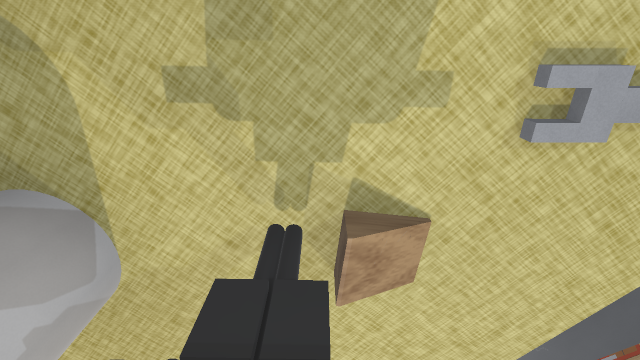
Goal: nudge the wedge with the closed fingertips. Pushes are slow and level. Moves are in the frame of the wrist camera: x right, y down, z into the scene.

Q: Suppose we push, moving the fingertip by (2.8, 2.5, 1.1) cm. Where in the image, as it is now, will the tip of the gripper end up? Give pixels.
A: (343, 279)

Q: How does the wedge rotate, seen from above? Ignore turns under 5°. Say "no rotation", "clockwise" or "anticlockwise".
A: anticlockwise
